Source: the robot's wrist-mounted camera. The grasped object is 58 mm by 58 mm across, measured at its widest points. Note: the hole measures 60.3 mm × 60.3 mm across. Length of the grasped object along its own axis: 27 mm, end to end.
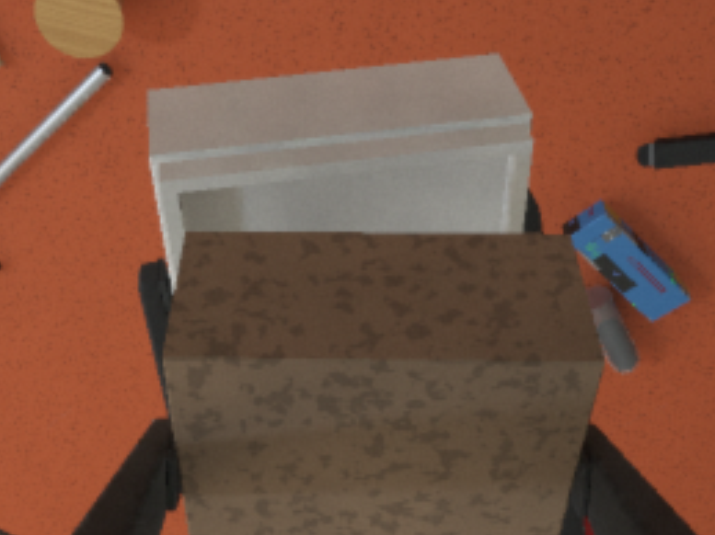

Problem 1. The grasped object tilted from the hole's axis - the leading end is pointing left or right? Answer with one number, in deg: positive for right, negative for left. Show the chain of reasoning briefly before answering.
Leading end at [370, 364]
20 mm back along its center line: [373, 457]
If it were straight, that would be at [393, 455]
The difference has a component of 19.4 px left
At about 6.45 px/mm, that's 19.4 / 6.45 = 3.0 mm
Its back end leans asin(3.0 / 20) = 9° that way, so its leading end points right
So: 9
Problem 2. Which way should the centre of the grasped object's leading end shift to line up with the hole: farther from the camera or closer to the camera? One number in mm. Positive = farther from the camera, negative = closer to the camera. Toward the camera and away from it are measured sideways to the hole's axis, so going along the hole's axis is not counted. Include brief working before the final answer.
Leading end at [370, 364], hole at [351, 300]
Gap along the axis ≈ 25.8 mm
Pushed straight in, it lands at [347, 267]
Its miss has a component of 33.3 px closer to the camera
Scale that way ≈ 3.87 px/mm
Offset = 33.3 / 3.87 = 8.6 mm
So: 8.6
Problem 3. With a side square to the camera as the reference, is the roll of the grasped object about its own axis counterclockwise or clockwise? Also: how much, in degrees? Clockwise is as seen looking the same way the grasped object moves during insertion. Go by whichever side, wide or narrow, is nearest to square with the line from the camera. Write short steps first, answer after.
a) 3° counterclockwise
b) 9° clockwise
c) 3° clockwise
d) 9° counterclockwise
Across its leading end, its midline runs from [200, 362] to [542, 366]
Square to the camera, that would run from [201, 368] to [543, 359]
So it's rolled about 3° clockwise
So: c
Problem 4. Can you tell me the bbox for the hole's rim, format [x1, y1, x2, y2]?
[177, 154, 516, 422]
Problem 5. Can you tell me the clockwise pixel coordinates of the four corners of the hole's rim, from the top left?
[177, 192], [516, 154], [491, 387], [213, 422]
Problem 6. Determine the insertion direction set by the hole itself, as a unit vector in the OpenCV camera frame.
[-0.12, -0.64, 0.75]
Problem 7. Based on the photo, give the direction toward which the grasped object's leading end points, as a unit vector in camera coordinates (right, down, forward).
[0.03, -0.66, 0.75]
